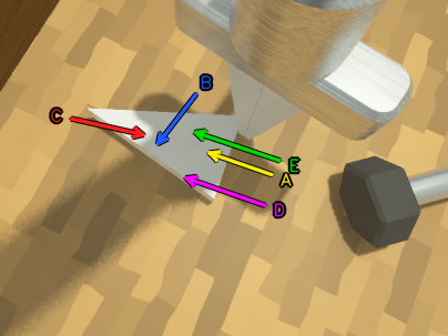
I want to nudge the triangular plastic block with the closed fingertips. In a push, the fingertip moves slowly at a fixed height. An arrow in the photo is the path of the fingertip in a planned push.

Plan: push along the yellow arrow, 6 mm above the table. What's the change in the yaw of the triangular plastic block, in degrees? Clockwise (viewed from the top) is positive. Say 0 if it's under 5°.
0
